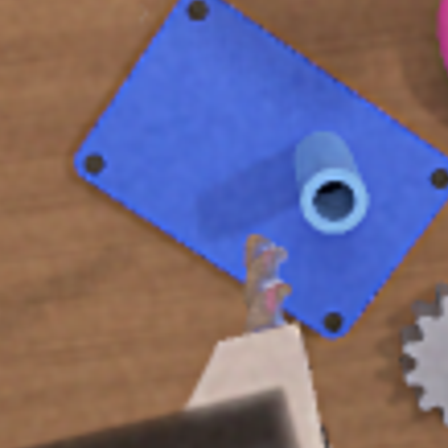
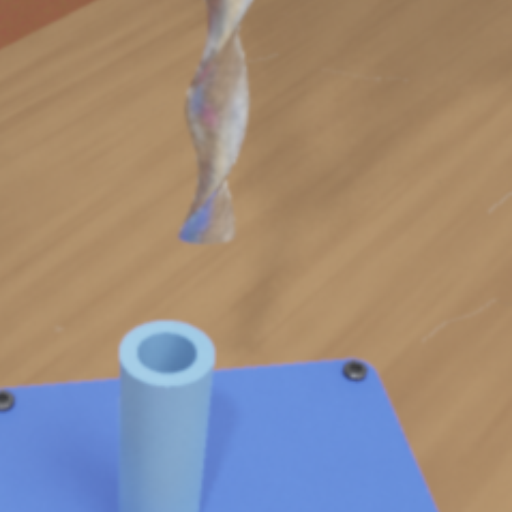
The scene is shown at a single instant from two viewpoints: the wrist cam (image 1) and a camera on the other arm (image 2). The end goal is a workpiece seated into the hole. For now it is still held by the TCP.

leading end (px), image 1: [265, 248]
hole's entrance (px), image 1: [334, 201]
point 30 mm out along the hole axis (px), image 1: [344, 236]
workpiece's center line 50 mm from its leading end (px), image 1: [270, 326]
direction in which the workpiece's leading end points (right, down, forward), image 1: [-0.01, -0.23, 0.97]
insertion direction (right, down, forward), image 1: [0.00, -0.23, 0.97]
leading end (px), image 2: [206, 236]
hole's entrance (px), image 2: [166, 352]
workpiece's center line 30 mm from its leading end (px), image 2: [219, 67]
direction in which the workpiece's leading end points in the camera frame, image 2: [0.03, 0.68, 0.74]
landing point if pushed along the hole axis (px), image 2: [202, 286]
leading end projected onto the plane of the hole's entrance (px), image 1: [264, 234]

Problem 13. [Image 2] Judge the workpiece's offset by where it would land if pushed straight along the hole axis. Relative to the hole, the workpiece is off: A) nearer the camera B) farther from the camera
B

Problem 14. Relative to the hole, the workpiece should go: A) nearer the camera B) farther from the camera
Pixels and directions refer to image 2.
A

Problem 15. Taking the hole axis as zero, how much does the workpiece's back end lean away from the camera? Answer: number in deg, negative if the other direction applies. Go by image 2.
0

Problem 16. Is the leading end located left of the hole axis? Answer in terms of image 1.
yes

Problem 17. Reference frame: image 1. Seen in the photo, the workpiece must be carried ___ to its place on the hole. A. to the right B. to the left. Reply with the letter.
A
